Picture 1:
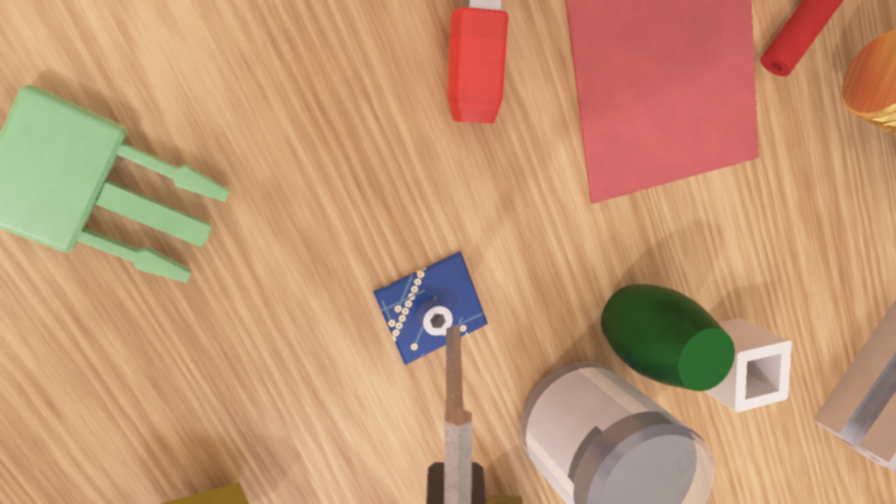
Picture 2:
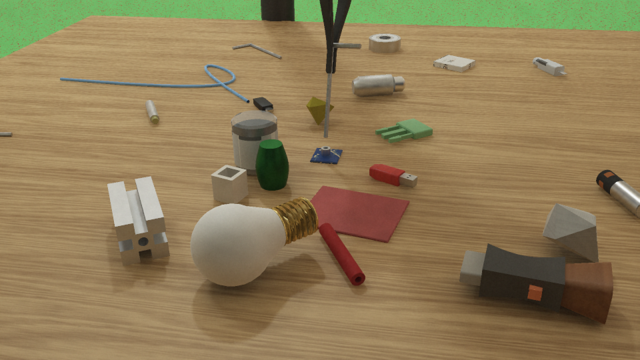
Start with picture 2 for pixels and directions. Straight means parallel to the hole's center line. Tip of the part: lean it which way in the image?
Right
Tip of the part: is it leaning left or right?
Left.
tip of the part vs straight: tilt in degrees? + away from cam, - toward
-18°
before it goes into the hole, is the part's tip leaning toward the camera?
yes
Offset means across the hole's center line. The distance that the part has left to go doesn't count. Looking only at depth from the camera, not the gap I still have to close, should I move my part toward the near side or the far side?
Toward the far side.
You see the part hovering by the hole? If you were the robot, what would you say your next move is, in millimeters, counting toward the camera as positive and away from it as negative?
-1.0 mm
